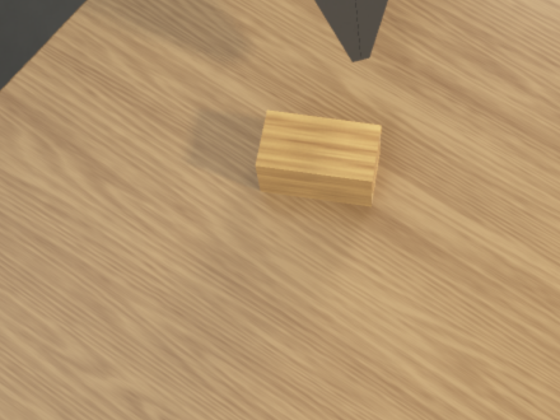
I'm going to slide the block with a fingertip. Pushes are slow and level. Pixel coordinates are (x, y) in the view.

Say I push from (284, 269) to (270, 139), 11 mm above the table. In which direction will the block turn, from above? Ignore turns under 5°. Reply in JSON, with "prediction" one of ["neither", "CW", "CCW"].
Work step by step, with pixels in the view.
In the view, it goes mostly up.
The center of mass is at (319, 159).
The push's line passes left of the center of mass.
Pushing up, left of the center of mass, turns it clockwise.
Answer: {"prediction": "CW"}
